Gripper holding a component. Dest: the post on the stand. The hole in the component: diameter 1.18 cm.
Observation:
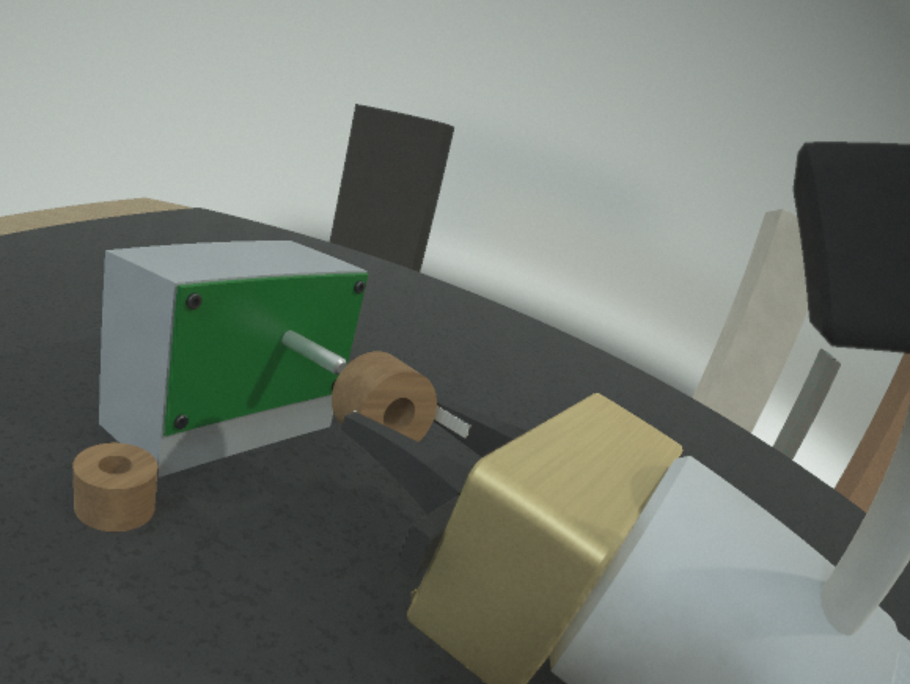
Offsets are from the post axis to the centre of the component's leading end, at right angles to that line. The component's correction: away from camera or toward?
Away from the camera.
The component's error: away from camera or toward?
Toward the camera.
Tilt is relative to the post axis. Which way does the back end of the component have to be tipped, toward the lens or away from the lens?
Away from the lens
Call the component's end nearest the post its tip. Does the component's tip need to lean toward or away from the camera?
It needs to lean toward the camera.
